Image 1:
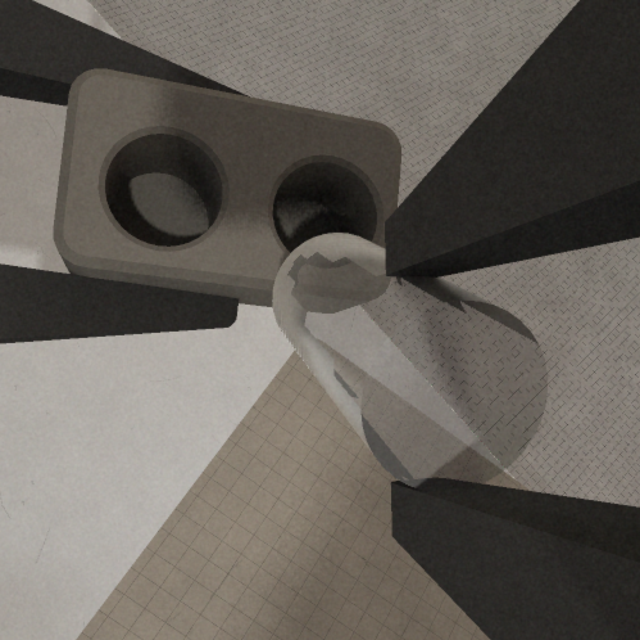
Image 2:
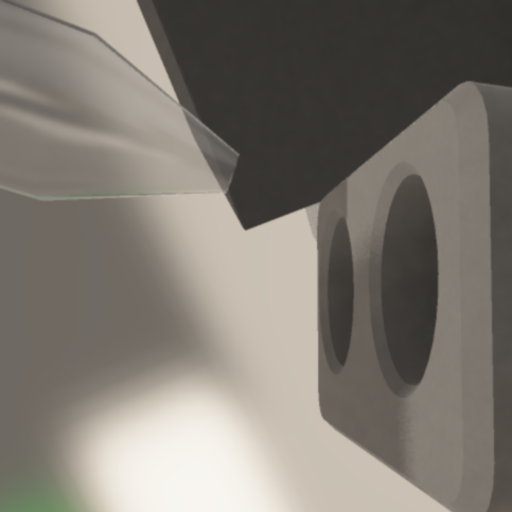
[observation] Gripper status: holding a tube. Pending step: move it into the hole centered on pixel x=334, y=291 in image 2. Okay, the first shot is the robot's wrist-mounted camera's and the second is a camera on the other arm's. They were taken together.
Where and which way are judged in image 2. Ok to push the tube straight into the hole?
No. Tilt the tube's tail end 17° down in the image and 4° towards the camera, pivoting on its tip. Shift the tube 18 mm down in the image and 4 mm away from the camera. Then push it straight in.

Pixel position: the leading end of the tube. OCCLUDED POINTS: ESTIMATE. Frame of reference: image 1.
(311, 276)

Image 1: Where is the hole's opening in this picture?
(327, 214)

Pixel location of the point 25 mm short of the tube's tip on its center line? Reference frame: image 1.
(340, 300)

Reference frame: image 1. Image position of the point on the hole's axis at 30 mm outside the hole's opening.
(361, 184)

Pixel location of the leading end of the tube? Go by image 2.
(232, 173)

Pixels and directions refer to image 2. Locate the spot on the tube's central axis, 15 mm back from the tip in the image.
(124, 136)

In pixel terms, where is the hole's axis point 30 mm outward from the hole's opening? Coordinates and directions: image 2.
(129, 291)

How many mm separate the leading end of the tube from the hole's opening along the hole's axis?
16 mm

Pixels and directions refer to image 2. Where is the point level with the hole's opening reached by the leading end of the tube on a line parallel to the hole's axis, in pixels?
(340, 181)

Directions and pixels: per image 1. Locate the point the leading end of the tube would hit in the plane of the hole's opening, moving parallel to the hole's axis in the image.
(297, 285)

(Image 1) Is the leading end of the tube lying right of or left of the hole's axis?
Left

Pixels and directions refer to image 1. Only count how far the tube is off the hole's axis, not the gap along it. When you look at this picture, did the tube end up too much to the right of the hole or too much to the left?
left
